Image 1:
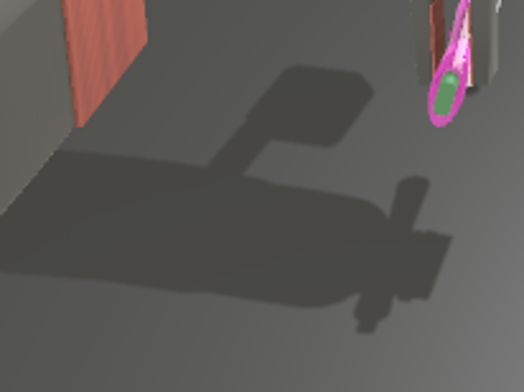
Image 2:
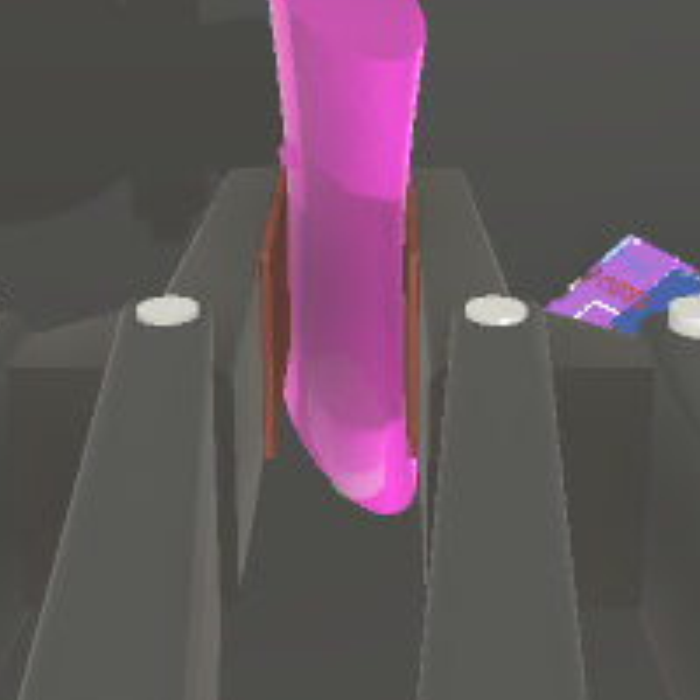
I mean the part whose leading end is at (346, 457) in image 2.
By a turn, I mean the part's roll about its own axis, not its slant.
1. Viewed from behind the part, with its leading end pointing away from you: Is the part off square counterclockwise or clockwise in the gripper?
counterclockwise
